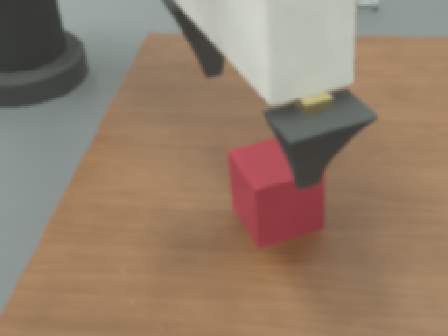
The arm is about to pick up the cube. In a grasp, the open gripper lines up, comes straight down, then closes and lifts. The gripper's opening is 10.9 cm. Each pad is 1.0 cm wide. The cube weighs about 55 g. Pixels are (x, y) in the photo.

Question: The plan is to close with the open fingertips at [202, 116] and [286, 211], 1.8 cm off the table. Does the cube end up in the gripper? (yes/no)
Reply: no
